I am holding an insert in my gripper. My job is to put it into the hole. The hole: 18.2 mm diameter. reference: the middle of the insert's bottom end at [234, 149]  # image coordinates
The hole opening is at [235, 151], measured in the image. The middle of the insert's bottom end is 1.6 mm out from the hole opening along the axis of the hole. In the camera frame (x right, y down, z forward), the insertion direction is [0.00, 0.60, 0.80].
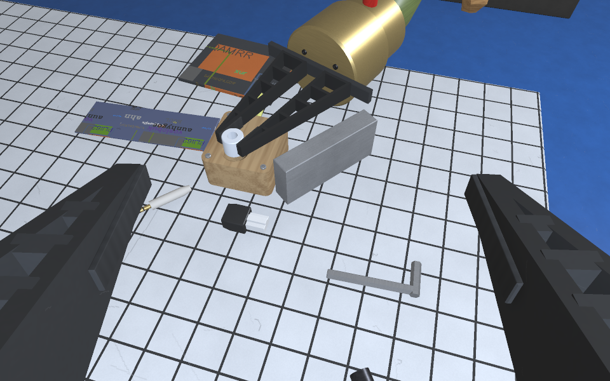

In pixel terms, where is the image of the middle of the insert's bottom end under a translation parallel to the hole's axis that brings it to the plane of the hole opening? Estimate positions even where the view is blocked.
[235, 150]

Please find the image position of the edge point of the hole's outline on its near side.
[237, 159]

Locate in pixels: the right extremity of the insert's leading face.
[245, 147]

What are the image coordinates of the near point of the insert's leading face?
[236, 157]

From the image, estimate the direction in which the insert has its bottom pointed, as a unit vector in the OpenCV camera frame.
[-0.01, 0.59, 0.80]

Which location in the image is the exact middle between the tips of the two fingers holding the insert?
[228, 144]

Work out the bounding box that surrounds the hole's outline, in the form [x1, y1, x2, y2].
[223, 142, 246, 159]

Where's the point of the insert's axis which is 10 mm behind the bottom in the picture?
[233, 140]

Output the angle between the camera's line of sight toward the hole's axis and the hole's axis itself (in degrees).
43

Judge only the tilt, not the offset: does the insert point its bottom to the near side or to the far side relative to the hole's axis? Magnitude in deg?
0°

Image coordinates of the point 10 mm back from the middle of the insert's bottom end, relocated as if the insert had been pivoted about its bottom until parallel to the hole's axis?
[233, 140]
